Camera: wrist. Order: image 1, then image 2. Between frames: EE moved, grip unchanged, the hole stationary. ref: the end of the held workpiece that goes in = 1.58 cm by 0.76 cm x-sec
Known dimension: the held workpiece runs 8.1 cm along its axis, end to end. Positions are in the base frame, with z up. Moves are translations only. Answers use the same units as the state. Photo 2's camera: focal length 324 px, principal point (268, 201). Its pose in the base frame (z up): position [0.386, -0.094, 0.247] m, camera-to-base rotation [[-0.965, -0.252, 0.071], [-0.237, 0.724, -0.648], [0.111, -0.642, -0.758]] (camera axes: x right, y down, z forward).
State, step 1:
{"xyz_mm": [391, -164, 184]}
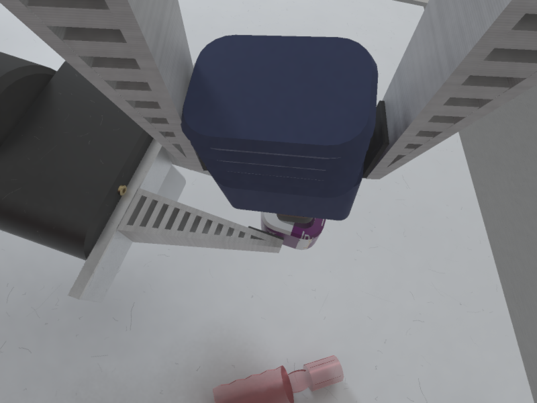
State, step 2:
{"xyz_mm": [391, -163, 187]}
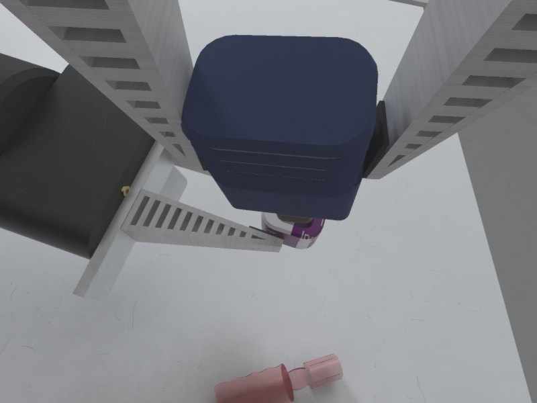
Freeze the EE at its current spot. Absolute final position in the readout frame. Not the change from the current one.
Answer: [391, -163, 187]
